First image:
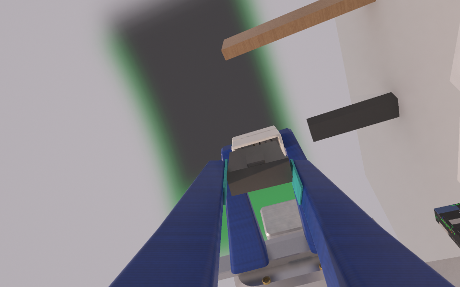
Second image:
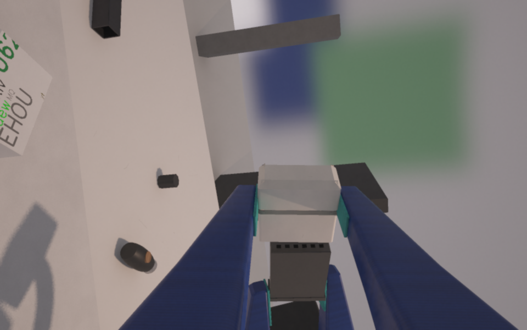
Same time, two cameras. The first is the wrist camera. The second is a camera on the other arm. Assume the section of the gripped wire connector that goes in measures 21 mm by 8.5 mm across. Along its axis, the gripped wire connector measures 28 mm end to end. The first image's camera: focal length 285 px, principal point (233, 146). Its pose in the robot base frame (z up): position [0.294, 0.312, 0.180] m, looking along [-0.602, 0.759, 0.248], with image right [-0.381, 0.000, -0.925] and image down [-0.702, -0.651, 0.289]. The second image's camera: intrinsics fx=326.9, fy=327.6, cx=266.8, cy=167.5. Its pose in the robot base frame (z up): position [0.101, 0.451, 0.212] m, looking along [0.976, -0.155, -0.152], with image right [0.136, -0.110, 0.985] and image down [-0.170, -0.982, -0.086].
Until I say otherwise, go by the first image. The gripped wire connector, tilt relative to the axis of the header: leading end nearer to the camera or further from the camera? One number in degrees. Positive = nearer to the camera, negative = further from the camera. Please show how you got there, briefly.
Leading end at (254, 155)
20 mm back along its center line: (257, 169)
If it were straight, that would be at (257, 169)
The difference has a component of 0.0 px further from the camera
At about 2.51 px/mm, that's 0.0 / 2.51 = 0.0 mm
Its tail end leans asin(0.0 / 20) = 0° that way
Final answer: 0
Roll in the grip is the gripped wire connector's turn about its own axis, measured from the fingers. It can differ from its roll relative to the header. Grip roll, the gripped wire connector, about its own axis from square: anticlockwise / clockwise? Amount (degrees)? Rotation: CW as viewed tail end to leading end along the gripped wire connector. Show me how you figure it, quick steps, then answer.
Across its leading end, its midline runs from (232, 160) to (277, 149)
Square in the fingers, that would run from (231, 155) to (278, 155)
So it's rolled about 14° anticlockwise
Final answer: anticlockwise, 14 degrees
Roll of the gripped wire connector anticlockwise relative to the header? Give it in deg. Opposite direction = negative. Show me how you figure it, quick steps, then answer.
Across its leading end, its midline runs from (232, 160) to (277, 149)
Matched to the header, that would run from (232, 161) to (277, 148)
So it's rolled about 2° clockwise
Final answer: -2
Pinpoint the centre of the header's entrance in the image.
(259, 151)
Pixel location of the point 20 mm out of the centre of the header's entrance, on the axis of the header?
(262, 164)
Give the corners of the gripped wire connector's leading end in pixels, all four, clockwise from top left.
(229, 152), (275, 140), (280, 158), (234, 169)
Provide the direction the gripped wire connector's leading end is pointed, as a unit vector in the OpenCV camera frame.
[0.01, -0.24, 0.97]
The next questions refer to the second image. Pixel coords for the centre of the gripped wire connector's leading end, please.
(299, 242)
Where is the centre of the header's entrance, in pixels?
(294, 230)
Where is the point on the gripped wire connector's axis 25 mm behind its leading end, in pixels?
(296, 286)
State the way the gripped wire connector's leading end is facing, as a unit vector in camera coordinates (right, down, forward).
[0.00, -0.82, -0.57]
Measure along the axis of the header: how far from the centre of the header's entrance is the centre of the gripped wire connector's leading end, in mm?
7.6 mm
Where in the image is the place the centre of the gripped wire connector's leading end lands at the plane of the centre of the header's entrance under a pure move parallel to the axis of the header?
(300, 227)
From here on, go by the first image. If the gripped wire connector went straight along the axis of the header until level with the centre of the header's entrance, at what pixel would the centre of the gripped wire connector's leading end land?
(253, 150)
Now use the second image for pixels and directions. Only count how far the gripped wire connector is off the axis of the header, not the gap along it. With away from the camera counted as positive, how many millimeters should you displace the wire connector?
-1.5 mm
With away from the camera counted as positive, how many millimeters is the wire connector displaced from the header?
1.5 mm
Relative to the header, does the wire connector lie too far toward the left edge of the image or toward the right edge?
It lies too far toward the right edge.
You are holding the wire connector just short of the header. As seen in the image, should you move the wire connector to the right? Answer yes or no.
No
